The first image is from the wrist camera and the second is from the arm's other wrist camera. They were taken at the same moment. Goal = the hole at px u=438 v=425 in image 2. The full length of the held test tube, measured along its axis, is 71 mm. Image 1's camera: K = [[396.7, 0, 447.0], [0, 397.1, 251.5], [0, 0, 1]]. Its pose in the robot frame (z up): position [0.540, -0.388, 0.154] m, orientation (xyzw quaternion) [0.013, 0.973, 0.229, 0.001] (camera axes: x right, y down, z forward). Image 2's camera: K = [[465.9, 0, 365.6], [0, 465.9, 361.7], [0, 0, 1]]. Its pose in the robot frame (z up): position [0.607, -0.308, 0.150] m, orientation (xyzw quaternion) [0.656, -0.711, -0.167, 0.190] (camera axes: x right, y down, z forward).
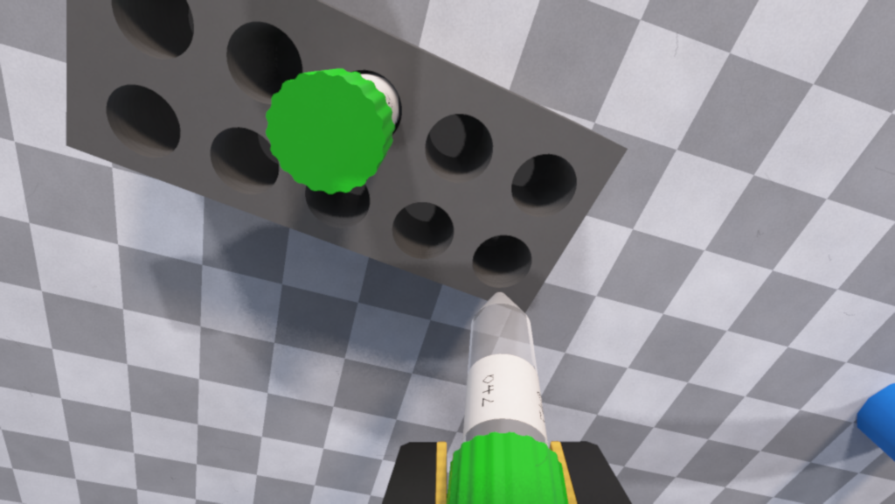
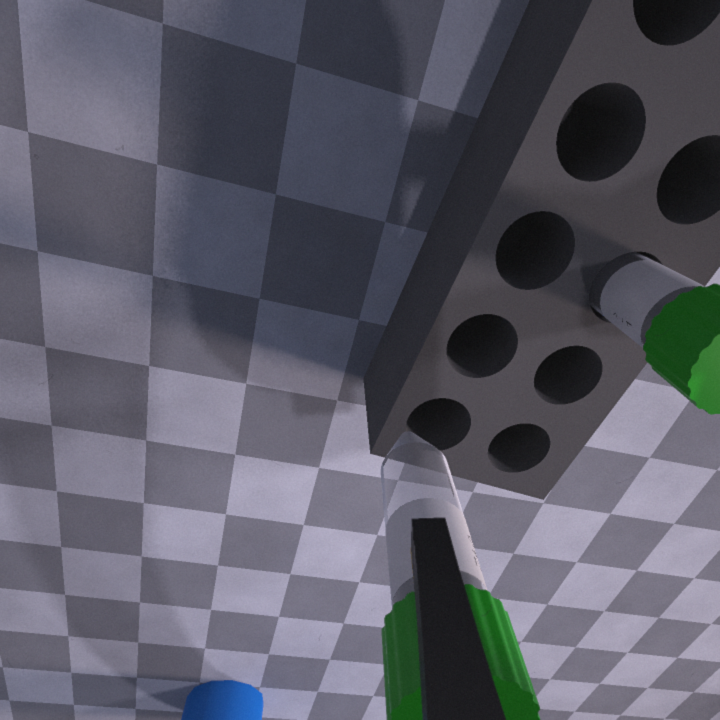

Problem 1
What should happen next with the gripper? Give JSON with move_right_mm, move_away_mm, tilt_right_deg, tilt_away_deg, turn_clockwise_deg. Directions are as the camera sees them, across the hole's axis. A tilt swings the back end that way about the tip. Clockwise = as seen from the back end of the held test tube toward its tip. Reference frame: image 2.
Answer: {"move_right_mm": 9.2, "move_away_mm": 3.0, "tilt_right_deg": 0, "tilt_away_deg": 6, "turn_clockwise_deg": 0}
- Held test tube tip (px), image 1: (499, 297)
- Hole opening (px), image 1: (501, 262)
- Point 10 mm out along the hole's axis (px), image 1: (506, 278)
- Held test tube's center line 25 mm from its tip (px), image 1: (501, 352)
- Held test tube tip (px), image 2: (407, 437)
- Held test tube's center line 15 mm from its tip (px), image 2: (414, 471)
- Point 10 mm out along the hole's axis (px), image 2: (445, 447)
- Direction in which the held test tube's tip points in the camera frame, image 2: [-0.03, -0.40, 0.92]
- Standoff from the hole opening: 5.7 mm
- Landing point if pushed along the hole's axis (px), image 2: (405, 425)
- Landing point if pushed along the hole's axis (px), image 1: (497, 288)

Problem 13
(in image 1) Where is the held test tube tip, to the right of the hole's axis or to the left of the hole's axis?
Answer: Left

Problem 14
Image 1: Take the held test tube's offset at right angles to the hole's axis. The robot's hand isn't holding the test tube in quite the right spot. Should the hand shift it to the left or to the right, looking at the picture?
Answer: It should shift it to the right.
